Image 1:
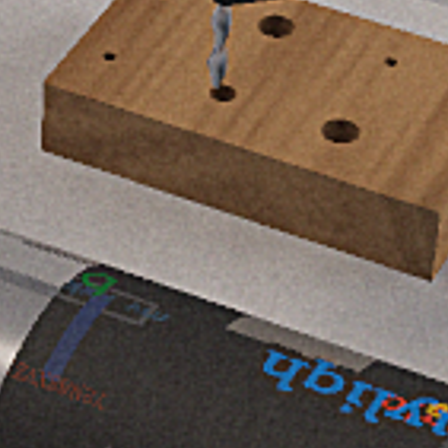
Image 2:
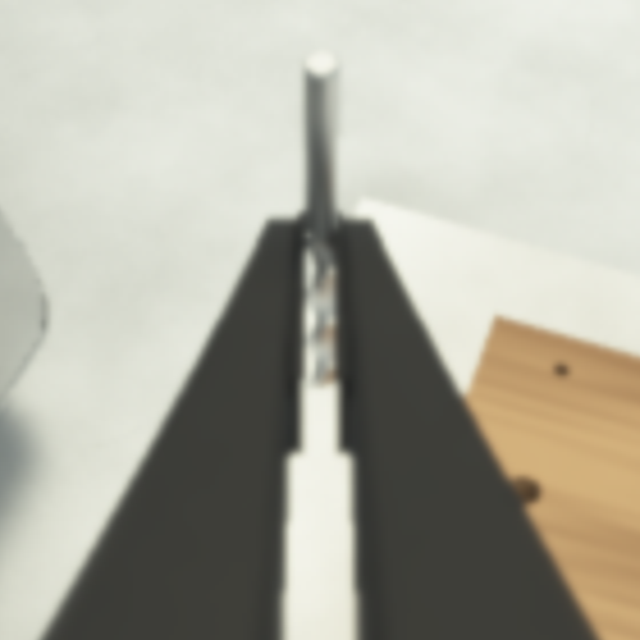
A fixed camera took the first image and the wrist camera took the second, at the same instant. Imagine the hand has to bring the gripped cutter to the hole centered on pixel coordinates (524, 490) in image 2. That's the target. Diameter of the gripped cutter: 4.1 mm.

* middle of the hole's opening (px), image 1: (223, 93)
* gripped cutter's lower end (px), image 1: (215, 80)
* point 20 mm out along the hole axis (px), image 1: (228, 15)
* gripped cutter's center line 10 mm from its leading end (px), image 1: (219, 40)
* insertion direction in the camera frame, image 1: [-0.01, 0.74, 0.67]
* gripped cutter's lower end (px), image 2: (321, 382)
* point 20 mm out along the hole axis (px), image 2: (545, 420)
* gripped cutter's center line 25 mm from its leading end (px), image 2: (321, 268)
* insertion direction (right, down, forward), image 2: [-0.03, 0.72, 0.70]
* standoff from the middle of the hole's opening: 29.1 mm
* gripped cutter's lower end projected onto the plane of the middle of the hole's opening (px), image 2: (315, 489)
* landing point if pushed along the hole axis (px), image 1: (208, 197)
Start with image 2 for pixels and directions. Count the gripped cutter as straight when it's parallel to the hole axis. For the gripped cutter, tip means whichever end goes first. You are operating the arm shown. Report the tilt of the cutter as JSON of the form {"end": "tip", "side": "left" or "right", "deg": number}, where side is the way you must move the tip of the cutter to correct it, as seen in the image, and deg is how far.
{"end": "tip", "side": "left", "deg": 2}
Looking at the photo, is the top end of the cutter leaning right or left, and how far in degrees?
Left, 2°
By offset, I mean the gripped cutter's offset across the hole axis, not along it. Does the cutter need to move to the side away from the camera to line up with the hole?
Yes
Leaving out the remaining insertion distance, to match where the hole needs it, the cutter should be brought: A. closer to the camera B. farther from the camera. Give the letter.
B
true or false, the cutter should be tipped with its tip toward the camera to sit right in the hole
true
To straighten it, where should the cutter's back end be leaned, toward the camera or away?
It should be leaned away from the camera.
